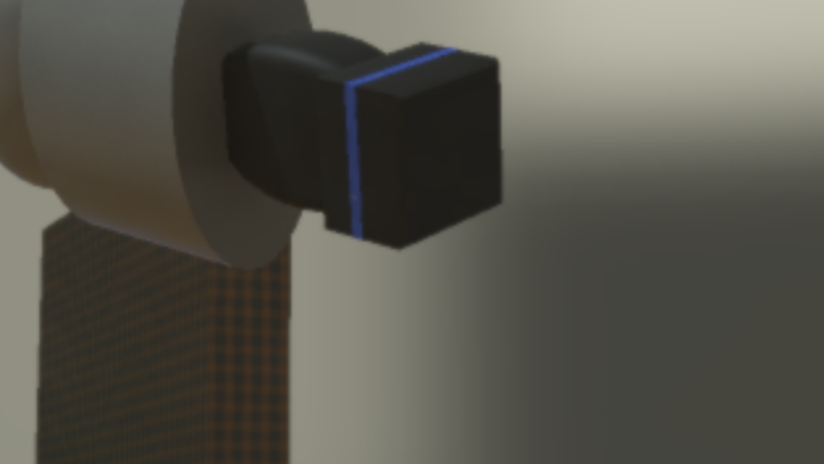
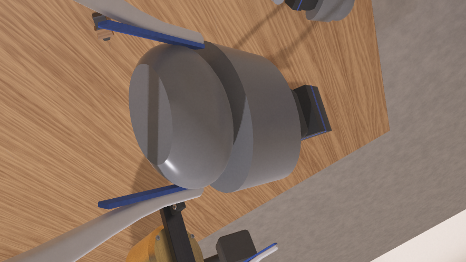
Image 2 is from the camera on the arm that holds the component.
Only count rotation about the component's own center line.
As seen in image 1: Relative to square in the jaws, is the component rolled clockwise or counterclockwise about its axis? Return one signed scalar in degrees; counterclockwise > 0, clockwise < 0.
-19

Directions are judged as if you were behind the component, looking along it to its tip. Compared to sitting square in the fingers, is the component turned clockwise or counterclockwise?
counterclockwise

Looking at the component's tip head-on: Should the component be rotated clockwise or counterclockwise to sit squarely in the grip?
counterclockwise

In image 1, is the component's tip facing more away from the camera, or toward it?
toward
